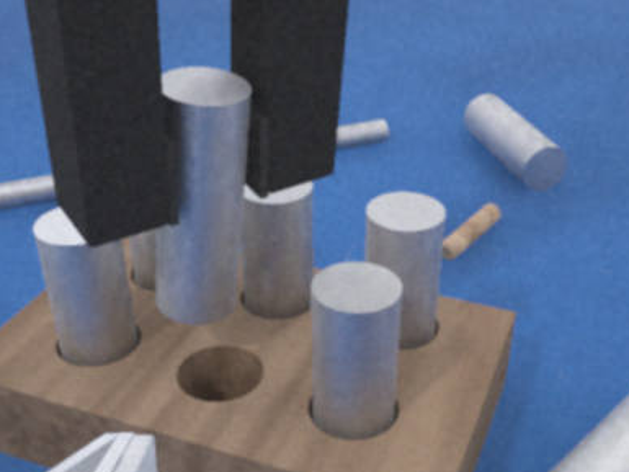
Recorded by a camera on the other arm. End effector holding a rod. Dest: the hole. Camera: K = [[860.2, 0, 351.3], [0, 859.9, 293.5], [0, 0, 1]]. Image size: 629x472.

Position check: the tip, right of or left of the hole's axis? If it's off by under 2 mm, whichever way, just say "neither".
Left

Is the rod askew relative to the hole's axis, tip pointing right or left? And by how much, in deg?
Left, 6°

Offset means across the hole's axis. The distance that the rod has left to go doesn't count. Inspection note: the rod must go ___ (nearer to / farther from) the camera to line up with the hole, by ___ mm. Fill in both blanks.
Nearer to, 7.2 mm

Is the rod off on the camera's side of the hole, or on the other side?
the other side

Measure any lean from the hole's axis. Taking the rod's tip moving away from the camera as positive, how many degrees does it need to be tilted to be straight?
-3°

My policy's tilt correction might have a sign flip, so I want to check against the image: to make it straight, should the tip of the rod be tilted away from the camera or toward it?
The tip should be tilted toward the camera.

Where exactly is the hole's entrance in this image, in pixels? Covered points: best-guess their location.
x=220, y=372

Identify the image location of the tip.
x=196, y=300

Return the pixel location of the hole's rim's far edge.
x=217, y=345

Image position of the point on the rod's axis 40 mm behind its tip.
x=203, y=106

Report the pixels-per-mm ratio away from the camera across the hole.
3.3

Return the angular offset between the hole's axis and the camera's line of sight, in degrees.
50°

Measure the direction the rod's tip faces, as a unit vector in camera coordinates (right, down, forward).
[-0.14, 0.80, 0.59]

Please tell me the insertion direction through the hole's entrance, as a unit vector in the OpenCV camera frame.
[-0.02, 0.82, 0.57]

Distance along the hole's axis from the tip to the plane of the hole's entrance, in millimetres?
12.5 mm

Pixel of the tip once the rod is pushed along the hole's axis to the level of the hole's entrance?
x=201, y=351

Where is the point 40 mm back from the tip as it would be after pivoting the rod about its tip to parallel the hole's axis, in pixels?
x=175, y=102
